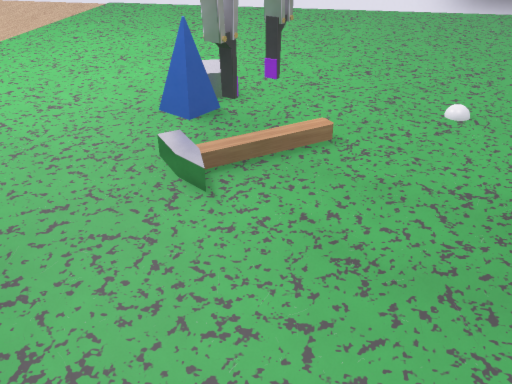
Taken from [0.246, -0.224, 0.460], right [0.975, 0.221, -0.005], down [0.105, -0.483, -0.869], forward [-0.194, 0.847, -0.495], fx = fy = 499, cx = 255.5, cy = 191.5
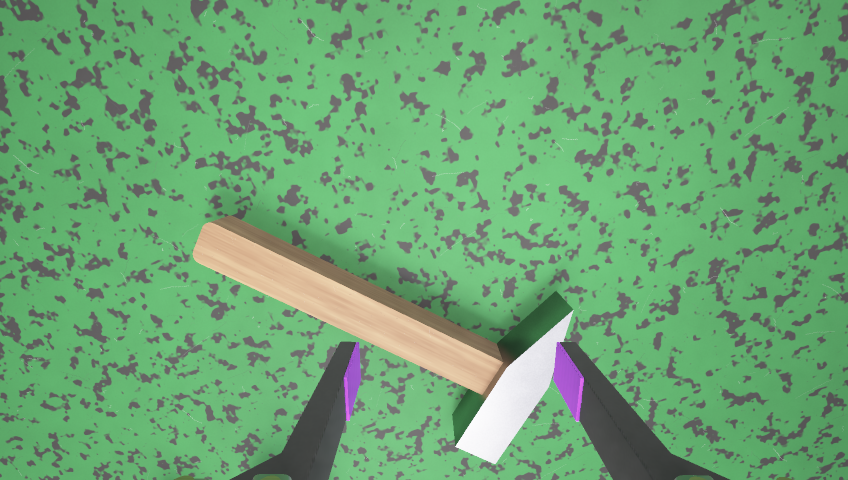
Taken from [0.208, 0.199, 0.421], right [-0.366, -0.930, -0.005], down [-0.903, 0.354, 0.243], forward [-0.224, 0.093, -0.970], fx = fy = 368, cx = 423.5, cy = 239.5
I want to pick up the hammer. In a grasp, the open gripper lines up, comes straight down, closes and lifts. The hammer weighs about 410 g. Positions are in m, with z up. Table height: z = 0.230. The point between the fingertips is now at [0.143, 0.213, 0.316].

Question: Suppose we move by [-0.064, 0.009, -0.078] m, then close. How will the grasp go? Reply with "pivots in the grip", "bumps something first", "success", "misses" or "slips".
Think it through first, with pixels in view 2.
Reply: Open fingertips: [414, 381] and [524, 381]
Their height above the table: 0.008 m
Way in: a finger hits the hammer at [532, 410].
Answer: bumps something first
